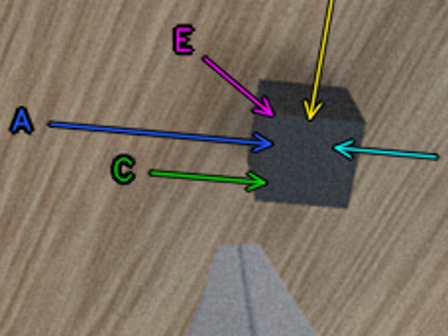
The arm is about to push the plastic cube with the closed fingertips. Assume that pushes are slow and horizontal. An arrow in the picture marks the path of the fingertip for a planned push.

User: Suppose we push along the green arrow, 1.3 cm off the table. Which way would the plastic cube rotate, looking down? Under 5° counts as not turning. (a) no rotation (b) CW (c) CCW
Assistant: c
